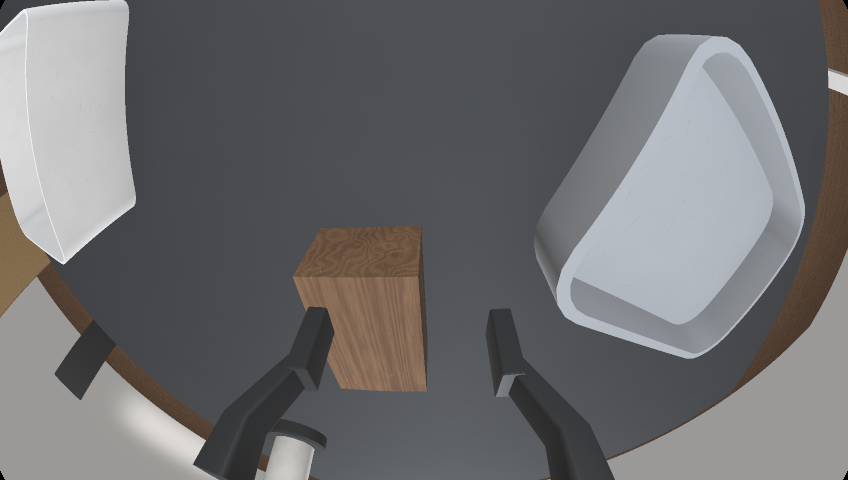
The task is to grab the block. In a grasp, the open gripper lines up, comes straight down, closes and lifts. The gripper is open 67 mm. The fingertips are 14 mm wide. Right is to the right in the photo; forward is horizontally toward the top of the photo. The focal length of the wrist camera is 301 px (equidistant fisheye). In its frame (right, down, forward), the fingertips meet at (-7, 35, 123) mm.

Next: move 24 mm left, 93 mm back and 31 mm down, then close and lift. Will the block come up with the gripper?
No.
